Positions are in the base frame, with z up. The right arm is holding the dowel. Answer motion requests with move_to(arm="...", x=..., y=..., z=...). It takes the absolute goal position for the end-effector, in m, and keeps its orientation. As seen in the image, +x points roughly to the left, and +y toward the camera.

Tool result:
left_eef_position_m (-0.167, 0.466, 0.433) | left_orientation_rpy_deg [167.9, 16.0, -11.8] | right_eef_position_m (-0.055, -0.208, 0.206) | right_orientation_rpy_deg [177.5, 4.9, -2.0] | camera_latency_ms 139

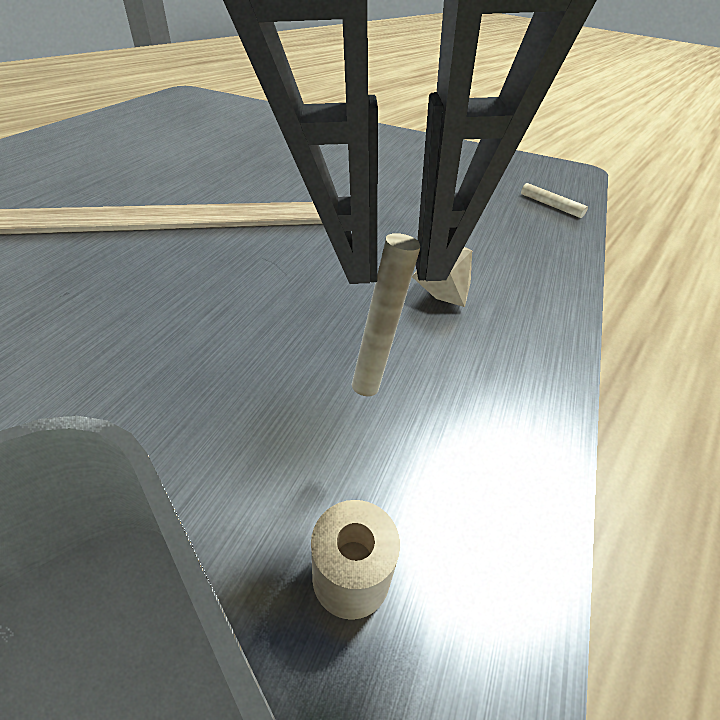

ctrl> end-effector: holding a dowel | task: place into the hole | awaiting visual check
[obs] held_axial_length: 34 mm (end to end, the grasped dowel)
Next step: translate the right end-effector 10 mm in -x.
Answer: move_to(arm="right", x=-0.065, y=-0.208, z=0.206)

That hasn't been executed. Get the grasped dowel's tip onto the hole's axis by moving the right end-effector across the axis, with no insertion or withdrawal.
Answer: move_to(arm="right", x=-0.052, y=-0.178, z=0.206)
